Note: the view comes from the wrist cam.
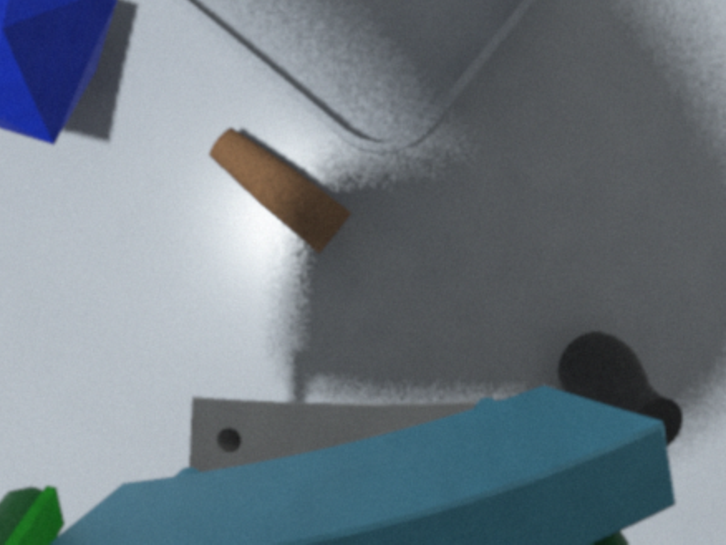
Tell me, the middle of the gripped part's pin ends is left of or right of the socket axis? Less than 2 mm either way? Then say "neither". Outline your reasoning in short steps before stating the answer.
Leading end at (338, 450), socket at (356, 446)
Gap along the axis ≈ 14.4 mm
Pushed straight in, it lands at (350, 444)
Its miss has a component of 5.9 px left
Scale that way ≈ 5.81 px/mm
Offset = 5.9 / 5.81 = 1.0 mm
Final answer: neither
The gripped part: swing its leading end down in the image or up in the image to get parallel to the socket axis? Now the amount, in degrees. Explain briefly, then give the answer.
Leading end at (338, 450)
30 mm back along its center line: (345, 517)
If it were straight, that would be at (295, 470)
The difference has a component of 47.2 px down in the image
At about 9.4 px/mm, that's 47.2 / 9.4 = 5.0 mm
Its tail end leans asin(5.0 / 30) = 10° that way, so its leading end points up in the image
Final answer: Down, 10°
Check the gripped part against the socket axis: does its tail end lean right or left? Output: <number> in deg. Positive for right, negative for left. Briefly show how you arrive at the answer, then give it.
Leading end at (338, 450)
30 mm back along its center line: (345, 517)
If it were straight, that would be at (295, 470)
The difference has a component of 48.8 px right
At about 9.88 px/mm, that's 48.8 / 9.88 = 4.9 mm
Its tail end leans asin(4.9 / 30) = 9° that way, so its leading end points left
Final answer: 9
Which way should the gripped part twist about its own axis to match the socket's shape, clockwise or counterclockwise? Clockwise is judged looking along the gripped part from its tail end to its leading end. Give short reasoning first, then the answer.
Across its leading end, its midline runs from (179, 480) to (497, 405)
Matched to the socket, that would run from (173, 443) to (501, 442)
So it's rolled about 14° counterclockwise
Final answer: Clockwise
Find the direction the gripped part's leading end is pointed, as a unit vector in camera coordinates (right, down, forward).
[0.01, 0.24, 0.97]
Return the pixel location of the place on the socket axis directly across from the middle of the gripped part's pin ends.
(345, 452)
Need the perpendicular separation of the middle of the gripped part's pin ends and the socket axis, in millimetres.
1.1 mm
